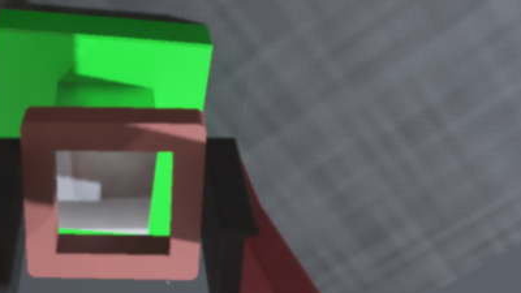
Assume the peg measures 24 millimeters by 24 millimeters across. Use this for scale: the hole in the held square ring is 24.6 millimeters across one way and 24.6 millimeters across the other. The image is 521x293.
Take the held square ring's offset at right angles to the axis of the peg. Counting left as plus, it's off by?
-2.9 mm
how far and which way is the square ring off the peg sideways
2.9 mm right
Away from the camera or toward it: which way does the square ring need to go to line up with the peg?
away
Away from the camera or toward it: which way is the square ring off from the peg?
toward
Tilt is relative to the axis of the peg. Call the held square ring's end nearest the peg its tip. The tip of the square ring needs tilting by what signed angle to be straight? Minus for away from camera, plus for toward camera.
+2°
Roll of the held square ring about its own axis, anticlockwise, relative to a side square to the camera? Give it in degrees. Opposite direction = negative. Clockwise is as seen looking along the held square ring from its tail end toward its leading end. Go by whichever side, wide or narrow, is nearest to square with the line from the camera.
3
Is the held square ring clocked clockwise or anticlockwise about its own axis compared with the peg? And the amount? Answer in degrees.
5° anticlockwise
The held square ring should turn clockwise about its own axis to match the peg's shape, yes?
yes
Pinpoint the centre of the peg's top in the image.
(100, 187)
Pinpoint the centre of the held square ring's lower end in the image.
(113, 185)
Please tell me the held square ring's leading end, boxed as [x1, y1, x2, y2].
[24, 105, 204, 258]
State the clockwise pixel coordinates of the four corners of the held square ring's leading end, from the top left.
(24, 105), (204, 107), (195, 258), (32, 256)
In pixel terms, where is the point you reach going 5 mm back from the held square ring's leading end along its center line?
(113, 196)
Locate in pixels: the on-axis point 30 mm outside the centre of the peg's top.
(98, 264)
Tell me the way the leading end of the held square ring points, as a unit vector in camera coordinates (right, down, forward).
[0.03, -0.50, 0.87]
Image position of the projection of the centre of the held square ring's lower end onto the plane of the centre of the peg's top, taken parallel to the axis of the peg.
(113, 165)
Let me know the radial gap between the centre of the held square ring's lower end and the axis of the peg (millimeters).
6.4
